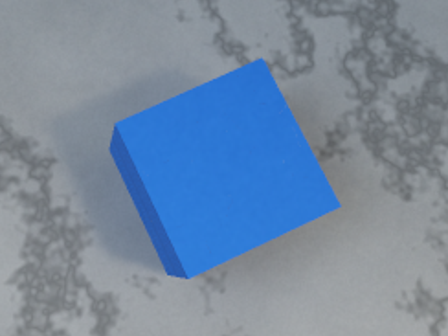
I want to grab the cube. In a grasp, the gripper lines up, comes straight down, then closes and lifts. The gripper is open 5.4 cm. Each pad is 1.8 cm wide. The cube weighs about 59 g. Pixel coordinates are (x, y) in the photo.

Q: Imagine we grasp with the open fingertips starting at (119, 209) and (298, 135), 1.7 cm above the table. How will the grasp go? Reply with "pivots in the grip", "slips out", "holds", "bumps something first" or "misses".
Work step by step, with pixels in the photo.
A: Way in: clear.
The fingers overlap it by 2.4 cm from their tips.
Width at the pads: 4.0 cm
Once gripped, the pads press on it head-on.
Weight: about 59 g
Center of mass: (211, 174), 0.1 cm horizontally from the middle of where it's gripped
The pads can hold that.
Answer: holds
